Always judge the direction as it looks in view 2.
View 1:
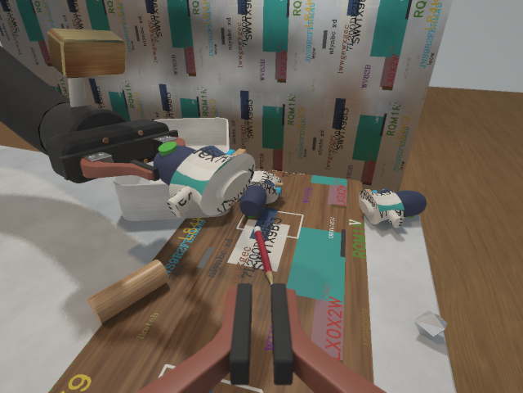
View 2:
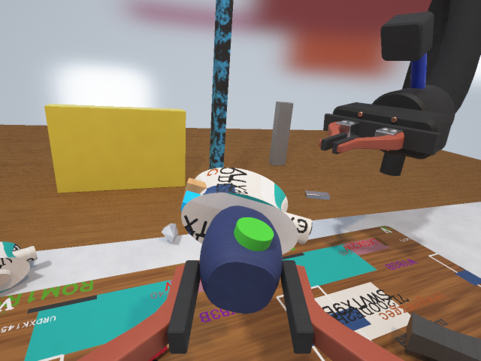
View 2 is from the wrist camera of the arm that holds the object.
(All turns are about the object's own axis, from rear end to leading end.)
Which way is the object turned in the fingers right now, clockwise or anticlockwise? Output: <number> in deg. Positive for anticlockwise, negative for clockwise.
-17
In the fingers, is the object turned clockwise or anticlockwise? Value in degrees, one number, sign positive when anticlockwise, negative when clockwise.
-17
